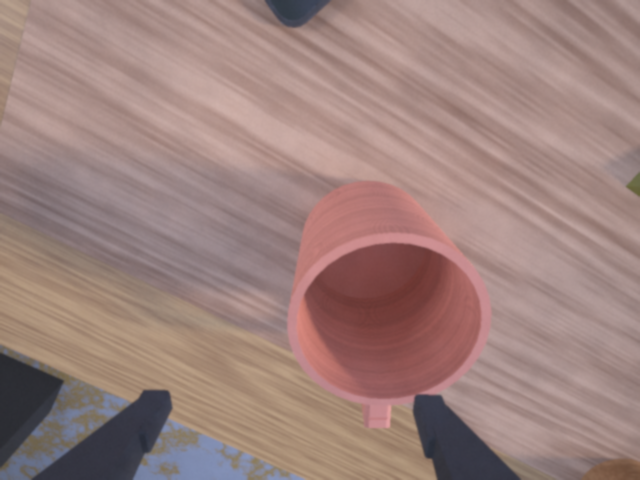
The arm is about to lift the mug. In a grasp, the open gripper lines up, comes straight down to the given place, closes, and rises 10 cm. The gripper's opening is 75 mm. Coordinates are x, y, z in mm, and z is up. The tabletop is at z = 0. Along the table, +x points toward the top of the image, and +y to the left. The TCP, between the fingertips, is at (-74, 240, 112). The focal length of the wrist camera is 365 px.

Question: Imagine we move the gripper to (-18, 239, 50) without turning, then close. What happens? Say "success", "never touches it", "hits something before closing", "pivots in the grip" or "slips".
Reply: never touches it

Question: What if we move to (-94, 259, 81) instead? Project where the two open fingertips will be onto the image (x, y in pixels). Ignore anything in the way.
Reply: (165, 379) and (347, 382)

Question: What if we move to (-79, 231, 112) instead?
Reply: (204, 411) and (442, 415)

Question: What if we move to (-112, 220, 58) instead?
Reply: (268, 376) and (423, 379)

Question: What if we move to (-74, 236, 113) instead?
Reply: (184, 400) and (427, 405)
